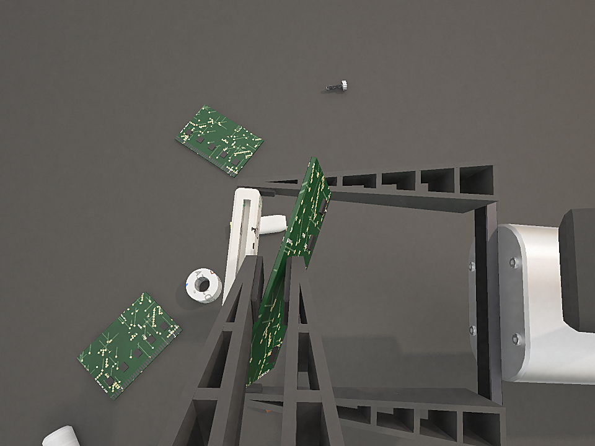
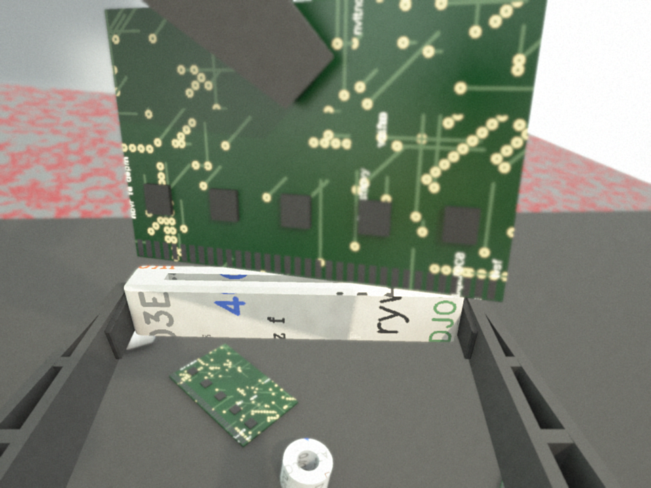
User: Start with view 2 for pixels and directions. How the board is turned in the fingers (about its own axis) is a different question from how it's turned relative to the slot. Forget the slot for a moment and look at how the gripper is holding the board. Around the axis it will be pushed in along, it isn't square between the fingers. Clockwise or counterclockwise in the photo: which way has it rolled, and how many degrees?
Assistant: clockwise, 18 degrees

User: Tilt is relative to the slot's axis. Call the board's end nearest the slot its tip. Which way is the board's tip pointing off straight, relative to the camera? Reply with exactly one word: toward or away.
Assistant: toward

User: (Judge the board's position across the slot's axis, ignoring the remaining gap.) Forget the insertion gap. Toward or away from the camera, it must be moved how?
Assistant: Away from the camera

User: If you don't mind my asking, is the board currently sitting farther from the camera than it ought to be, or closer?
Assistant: closer

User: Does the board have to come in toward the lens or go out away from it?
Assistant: out

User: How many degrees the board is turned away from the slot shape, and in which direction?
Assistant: 14° clockwise

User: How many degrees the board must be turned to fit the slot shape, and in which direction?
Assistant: 14° counterclockwise
